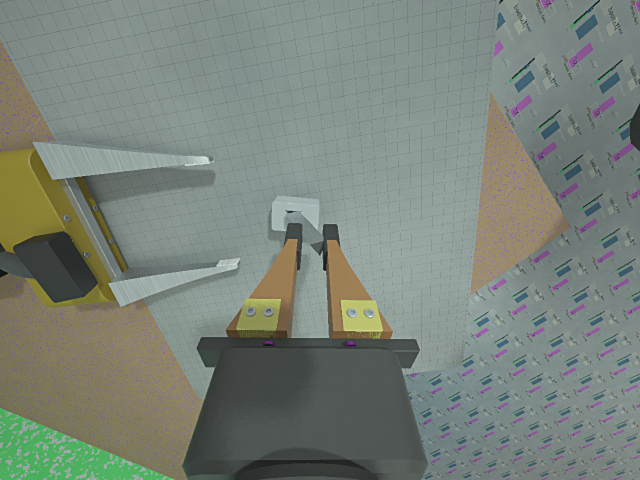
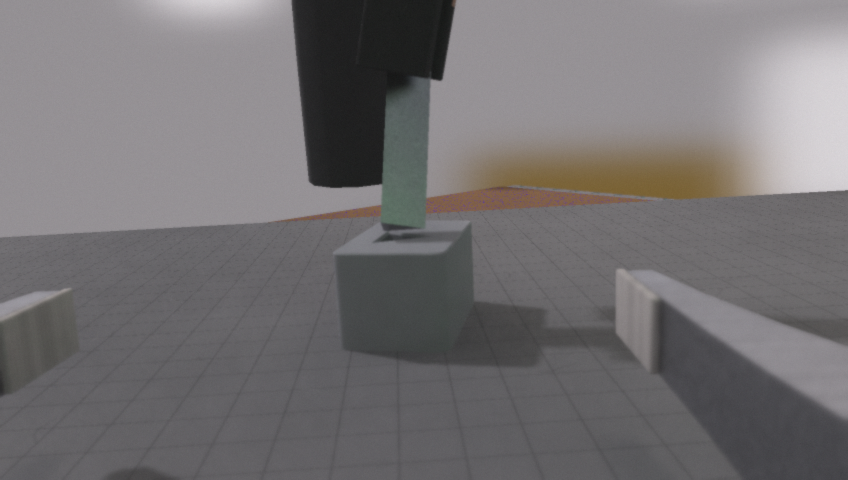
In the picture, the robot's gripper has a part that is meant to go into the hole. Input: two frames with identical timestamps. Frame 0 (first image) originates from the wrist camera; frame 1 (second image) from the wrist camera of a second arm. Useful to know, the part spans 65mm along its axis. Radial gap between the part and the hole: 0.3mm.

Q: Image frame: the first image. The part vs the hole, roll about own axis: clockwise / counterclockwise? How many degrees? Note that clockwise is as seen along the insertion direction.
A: 12 degrees counterclockwise

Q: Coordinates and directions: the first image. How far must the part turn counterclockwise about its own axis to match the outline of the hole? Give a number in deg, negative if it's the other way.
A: -12
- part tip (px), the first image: (292, 216)
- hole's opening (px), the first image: (293, 215)
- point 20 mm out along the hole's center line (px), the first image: (291, 222)
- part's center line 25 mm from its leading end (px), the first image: (301, 226)
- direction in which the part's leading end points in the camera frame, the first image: [-0.37, -0.40, 0.84]
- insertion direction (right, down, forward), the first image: [-0.02, -0.40, 0.92]
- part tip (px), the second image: (396, 227)
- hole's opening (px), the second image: (397, 236)
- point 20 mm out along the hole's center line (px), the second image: (393, 159)
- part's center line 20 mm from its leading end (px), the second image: (399, 152)
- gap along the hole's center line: 2 mm
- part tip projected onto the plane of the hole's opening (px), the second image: (397, 236)
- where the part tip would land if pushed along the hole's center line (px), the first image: (292, 215)

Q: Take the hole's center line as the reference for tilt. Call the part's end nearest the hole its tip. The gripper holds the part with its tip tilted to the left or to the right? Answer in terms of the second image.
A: The tip is tilted to the left.
